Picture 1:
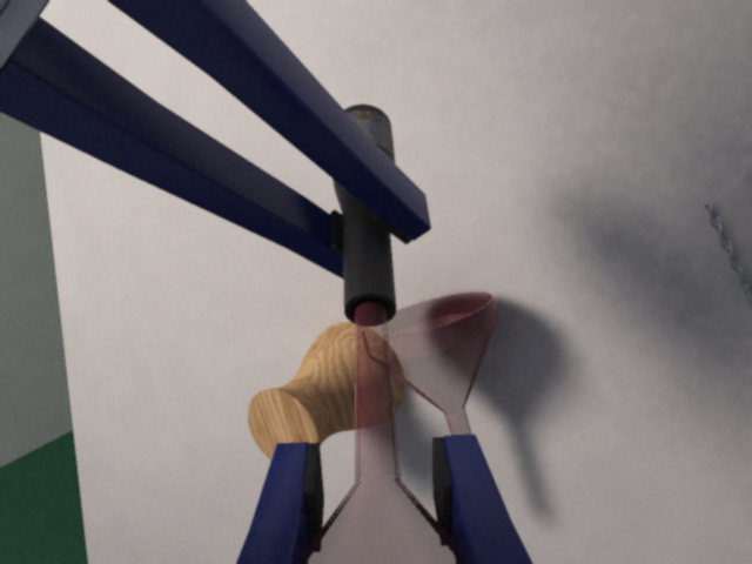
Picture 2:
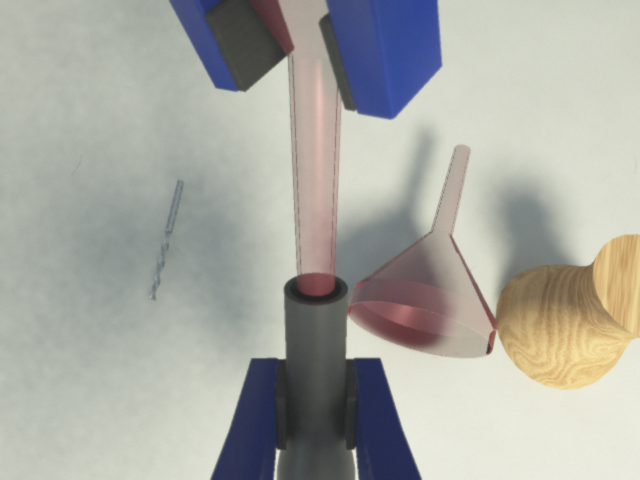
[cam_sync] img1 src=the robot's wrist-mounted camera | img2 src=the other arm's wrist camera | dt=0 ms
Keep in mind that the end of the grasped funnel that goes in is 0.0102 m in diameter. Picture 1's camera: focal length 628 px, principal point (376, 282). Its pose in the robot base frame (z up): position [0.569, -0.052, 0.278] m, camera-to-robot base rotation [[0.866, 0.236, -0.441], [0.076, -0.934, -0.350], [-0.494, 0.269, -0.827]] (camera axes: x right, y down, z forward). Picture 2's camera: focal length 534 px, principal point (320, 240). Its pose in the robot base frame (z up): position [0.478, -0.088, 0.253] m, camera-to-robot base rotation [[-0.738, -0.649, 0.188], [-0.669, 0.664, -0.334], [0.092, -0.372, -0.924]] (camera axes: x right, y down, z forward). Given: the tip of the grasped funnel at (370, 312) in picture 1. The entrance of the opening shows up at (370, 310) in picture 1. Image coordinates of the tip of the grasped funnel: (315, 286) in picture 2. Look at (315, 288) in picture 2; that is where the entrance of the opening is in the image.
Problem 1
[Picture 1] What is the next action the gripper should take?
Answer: It's lined up and straight, so push it straight in.
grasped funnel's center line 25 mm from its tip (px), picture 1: (373, 391)
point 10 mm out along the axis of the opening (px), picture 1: (371, 340)
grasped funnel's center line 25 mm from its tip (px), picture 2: (315, 178)
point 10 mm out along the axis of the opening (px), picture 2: (315, 247)
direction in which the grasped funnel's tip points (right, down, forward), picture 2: [0.00, 0.90, 0.43]
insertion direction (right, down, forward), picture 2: [0.00, 0.90, 0.43]
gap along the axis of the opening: 0.5 mm
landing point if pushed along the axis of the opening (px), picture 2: (315, 288)
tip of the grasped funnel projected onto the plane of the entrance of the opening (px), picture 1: (370, 310)
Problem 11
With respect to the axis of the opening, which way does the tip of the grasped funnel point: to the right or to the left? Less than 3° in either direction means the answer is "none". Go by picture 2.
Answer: none
